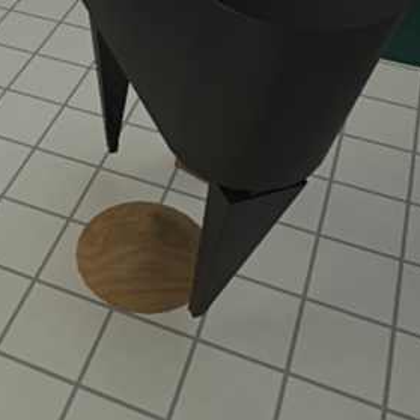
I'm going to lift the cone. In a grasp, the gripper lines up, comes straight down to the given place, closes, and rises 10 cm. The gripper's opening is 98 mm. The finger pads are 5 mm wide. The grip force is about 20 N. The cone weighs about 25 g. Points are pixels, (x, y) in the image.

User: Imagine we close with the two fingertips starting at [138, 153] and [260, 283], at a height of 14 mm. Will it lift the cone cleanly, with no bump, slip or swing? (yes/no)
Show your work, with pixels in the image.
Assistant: Way in: clear.
Between the pads: nothing. They close 6 mm short of it.
Answer: no
